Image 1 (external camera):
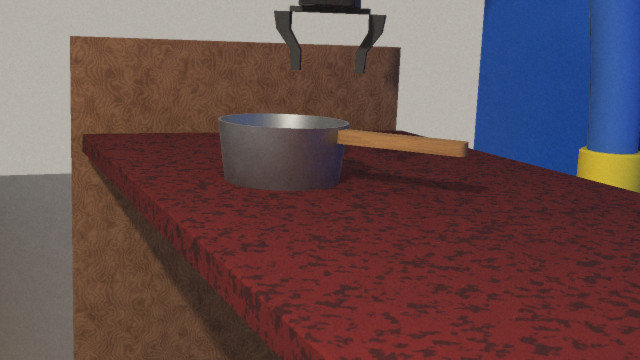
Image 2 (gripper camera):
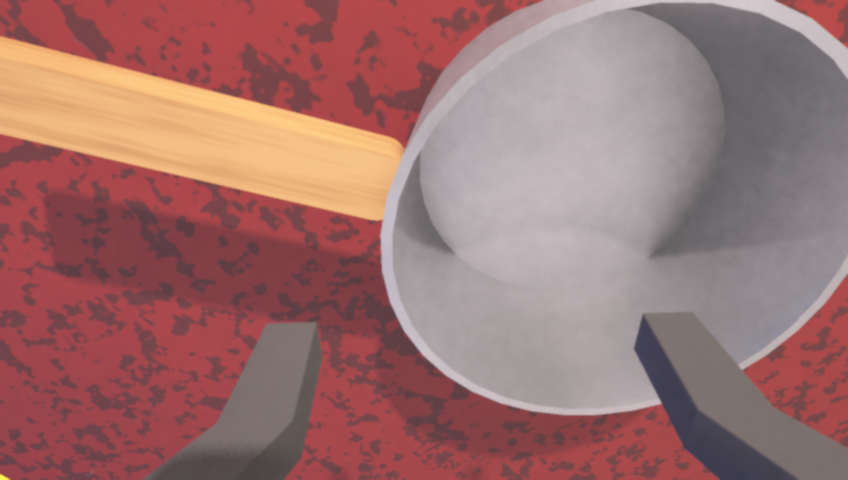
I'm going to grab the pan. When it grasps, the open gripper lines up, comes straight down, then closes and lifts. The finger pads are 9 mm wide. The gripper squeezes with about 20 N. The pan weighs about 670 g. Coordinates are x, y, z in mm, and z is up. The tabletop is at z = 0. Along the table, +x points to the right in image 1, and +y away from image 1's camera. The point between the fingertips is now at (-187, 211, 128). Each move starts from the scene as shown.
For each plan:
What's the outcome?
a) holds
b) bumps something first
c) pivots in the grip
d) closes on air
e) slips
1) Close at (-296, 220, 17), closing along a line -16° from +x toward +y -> c
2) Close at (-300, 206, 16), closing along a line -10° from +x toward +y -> c
